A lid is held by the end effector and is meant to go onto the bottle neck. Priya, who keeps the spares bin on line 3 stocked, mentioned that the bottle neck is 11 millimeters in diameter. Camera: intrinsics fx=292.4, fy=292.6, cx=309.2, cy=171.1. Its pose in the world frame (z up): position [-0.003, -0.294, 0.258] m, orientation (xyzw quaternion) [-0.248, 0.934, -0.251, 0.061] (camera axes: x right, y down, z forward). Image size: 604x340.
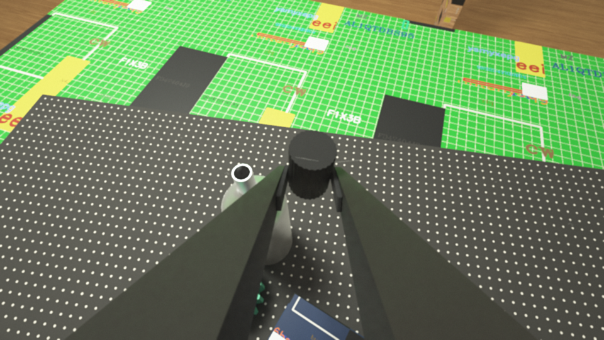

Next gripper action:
Tilt the lid's top 3° to the left, pivoting on its lower end. Move the lid 30 mm to the left and 28 mm further from the camera. Then slide it straight on.

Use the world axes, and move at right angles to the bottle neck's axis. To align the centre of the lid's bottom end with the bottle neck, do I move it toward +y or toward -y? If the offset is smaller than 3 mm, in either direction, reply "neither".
neither

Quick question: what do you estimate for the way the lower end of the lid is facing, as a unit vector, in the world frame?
[0.05, 0.03, -1.00]

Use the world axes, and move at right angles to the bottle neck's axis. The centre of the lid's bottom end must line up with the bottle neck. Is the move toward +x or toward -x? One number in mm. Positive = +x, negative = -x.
41

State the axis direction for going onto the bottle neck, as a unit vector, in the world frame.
[0.00, 0.00, -1.00]

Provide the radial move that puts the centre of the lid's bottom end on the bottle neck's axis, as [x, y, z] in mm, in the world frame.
[40.5, 0.5, 0.0]
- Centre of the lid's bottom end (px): x=308, y=181
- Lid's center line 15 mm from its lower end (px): x=311, y=162
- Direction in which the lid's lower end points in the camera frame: [-0.07, 0.50, 0.86]
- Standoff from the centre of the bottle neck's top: 27 mm
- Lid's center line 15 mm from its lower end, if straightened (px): x=308, y=162
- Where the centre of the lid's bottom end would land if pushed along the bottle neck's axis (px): x=308, y=206
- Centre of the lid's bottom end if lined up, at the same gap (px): x=230, y=142
